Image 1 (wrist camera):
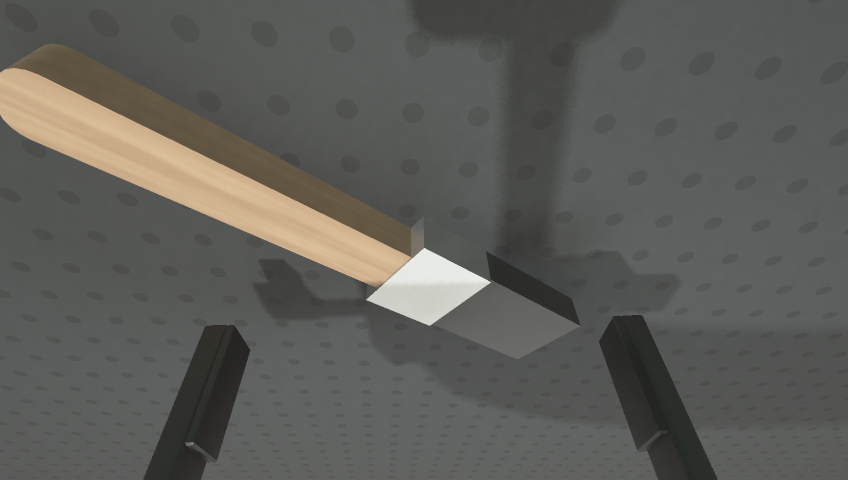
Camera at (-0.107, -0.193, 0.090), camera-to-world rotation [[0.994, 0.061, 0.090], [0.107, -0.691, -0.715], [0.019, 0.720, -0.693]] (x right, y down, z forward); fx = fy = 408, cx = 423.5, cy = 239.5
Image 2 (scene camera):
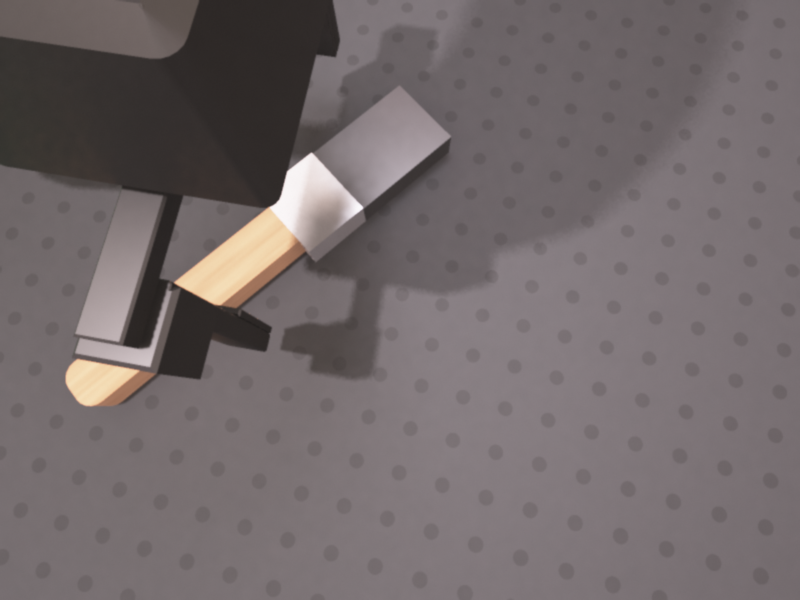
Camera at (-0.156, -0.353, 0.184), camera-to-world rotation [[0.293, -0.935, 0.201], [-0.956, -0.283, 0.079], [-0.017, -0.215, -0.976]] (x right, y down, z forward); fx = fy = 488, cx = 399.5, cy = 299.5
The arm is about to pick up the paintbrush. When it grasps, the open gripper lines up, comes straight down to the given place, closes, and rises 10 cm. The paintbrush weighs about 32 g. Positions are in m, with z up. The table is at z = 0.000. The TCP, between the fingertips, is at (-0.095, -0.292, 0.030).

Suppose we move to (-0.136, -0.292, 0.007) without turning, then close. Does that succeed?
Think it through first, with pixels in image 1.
Open fingertips: (127, 266) and (453, 258)
Their height above the table: 0.007 m
Way in: a finger hits the paintbrush at (456, 262).
Answer: No.
